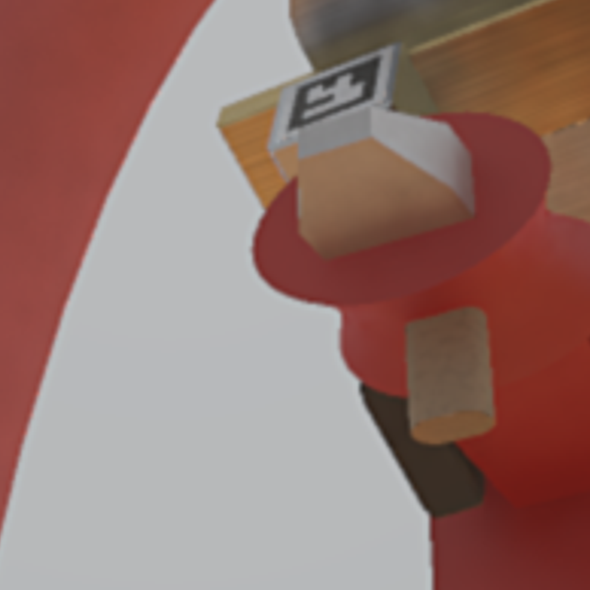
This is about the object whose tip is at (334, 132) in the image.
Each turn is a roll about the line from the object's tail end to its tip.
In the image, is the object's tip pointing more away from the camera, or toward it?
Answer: toward
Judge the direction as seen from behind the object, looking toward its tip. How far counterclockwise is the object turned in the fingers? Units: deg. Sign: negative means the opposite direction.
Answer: 5
